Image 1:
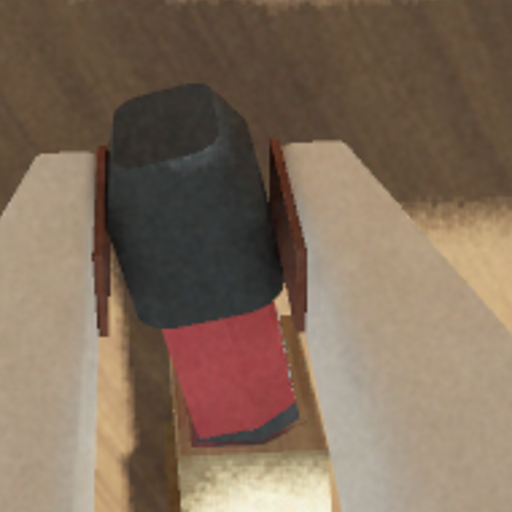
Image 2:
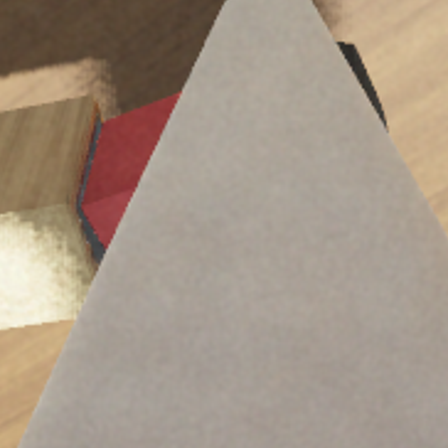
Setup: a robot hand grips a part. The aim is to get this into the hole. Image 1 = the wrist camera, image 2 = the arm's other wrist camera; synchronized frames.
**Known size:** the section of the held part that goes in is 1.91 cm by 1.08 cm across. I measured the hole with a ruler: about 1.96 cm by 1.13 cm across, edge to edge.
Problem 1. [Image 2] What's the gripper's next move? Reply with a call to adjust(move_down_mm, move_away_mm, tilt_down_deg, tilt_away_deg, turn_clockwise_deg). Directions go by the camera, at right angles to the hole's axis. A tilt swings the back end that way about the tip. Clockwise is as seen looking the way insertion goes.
adjust(-0.1, 0.0, 9, 7, -1)
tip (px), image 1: (241,372)
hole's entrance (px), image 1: (240,380)
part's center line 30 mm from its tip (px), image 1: (172,152)
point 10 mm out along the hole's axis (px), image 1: (237,310)
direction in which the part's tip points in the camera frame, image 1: [0.32, 0.85, 0.41]
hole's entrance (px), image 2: (101,197)
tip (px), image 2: (111,196)
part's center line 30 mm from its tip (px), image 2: (343,114)
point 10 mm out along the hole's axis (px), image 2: (180,183)
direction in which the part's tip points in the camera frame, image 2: [-0.88, 0.36, 0.30]
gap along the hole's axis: 1.2 mm
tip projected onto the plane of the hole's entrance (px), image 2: (101,198)
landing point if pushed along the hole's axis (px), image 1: (241,381)
